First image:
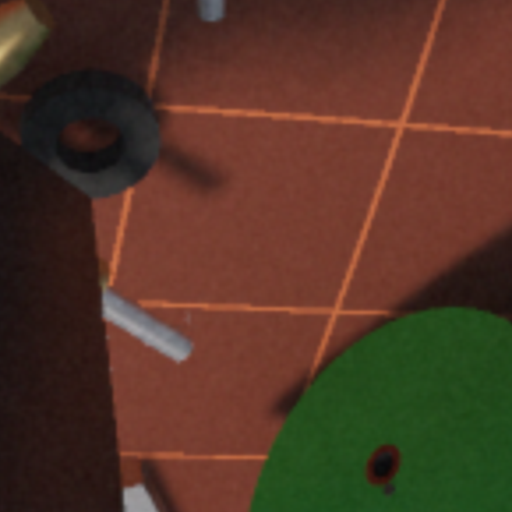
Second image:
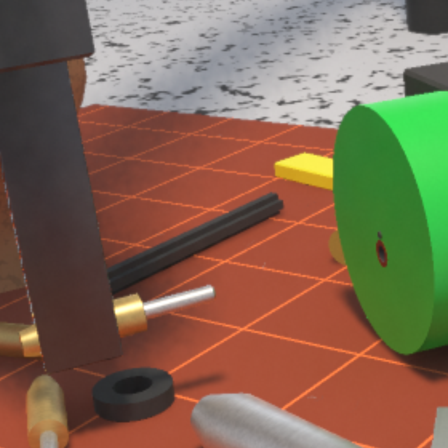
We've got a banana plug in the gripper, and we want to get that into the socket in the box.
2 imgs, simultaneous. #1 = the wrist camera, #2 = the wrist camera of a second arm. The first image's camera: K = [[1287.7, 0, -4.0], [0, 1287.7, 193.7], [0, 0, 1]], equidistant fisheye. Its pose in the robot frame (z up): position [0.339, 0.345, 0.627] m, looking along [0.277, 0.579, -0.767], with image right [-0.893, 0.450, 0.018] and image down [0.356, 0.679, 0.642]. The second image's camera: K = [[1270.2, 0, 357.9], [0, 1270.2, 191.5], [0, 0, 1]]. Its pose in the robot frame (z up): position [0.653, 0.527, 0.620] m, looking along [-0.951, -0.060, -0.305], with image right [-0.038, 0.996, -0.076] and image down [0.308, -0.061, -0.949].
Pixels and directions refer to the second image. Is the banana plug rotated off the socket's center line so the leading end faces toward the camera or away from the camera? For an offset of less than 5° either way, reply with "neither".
neither

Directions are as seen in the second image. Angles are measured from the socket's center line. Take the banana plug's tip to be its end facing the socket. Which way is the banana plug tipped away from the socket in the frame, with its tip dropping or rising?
rising

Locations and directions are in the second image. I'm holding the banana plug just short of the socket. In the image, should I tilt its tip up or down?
Down
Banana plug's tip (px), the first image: [186, 350]
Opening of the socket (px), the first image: [383, 465]
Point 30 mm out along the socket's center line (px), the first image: [256, 392]
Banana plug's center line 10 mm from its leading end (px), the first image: [132, 317]
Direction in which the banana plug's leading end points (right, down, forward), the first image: [0.78, 0.50, 0.37]
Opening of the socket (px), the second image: [381, 253]
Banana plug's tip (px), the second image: [214, 292]
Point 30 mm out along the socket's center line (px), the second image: [269, 278]
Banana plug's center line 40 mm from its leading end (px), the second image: [48, 337]
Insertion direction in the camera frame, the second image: [0.92, -0.18, 0.34]
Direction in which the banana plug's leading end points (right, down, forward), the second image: [0.91, -0.23, 0.33]
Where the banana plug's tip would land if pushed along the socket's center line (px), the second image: [382, 255]
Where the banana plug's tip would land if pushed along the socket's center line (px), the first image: [382, 462]

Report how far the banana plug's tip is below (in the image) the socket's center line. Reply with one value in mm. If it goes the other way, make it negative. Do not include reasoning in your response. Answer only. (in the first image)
0

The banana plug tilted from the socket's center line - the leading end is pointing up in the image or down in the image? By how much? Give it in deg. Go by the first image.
Down, 1°
